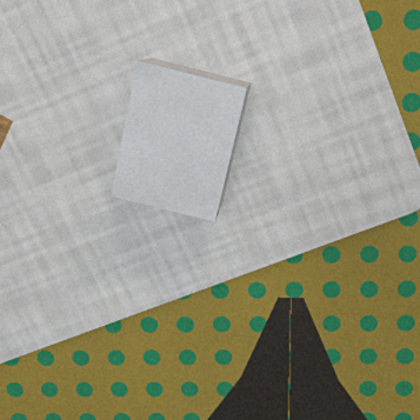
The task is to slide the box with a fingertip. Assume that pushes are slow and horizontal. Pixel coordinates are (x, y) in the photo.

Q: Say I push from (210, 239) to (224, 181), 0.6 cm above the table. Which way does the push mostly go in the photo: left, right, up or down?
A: up

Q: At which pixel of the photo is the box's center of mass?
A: (182, 138)

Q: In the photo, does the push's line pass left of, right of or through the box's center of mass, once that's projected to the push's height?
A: Right of it

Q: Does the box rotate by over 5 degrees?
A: Yes
